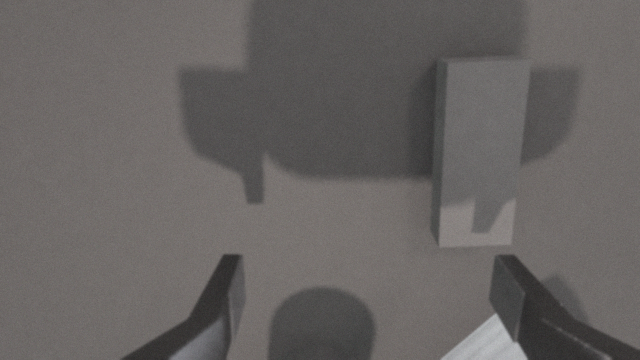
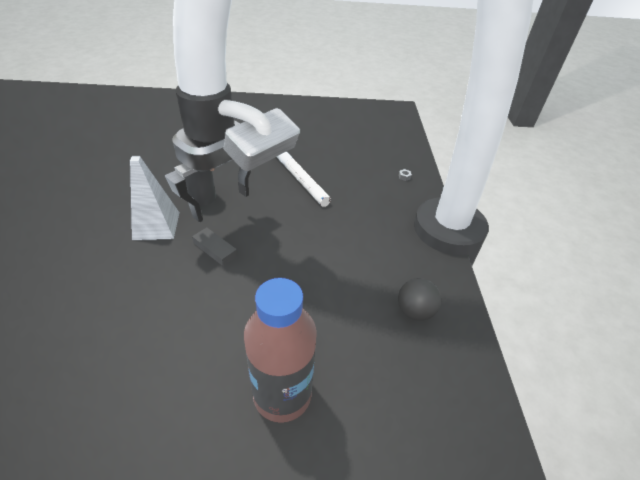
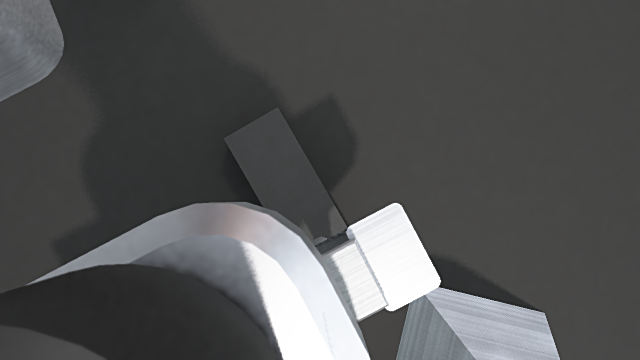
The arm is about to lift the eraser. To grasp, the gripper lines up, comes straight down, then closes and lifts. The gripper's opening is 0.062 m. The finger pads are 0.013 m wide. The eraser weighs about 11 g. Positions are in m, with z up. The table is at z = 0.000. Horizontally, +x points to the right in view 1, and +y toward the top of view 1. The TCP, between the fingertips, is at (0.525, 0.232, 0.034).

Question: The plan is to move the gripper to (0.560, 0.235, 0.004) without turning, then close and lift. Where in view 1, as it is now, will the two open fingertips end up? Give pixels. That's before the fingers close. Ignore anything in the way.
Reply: (372, 215) and (574, 215)

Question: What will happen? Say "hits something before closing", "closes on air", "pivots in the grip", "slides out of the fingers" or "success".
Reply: success

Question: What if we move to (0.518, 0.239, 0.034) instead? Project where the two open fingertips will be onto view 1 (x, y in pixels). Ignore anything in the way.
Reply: (213, 249) and (465, 249)

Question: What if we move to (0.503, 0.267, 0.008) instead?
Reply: (170, 116) and (394, 116)
